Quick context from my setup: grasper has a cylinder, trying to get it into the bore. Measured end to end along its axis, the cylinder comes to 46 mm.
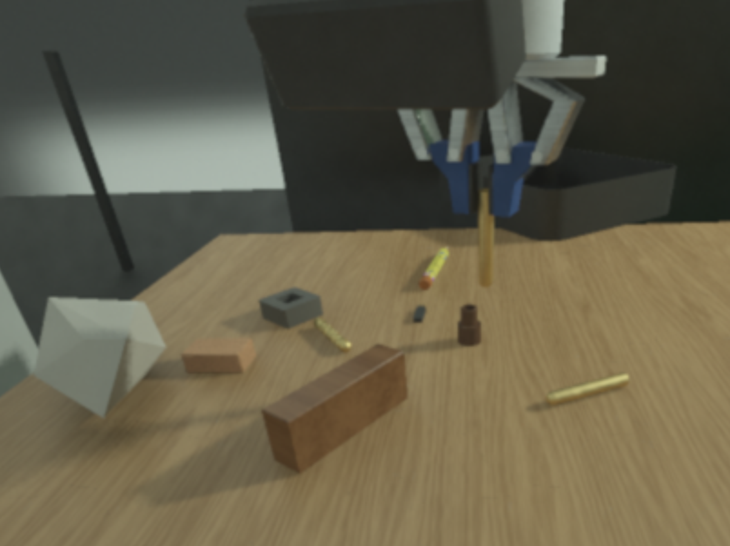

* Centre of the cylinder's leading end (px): [485, 287]
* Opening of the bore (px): [469, 307]
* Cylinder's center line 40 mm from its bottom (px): [486, 203]
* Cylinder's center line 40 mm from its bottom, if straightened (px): [486, 203]
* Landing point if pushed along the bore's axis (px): [485, 336]
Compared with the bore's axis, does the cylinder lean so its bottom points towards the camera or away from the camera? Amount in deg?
0 degrees
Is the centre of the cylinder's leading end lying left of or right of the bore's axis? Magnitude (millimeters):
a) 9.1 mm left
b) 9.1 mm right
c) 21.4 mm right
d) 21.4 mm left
b
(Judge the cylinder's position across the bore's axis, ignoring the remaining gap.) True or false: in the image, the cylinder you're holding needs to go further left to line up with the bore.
True
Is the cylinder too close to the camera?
Yes.
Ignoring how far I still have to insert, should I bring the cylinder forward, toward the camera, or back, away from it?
I should bring it back.
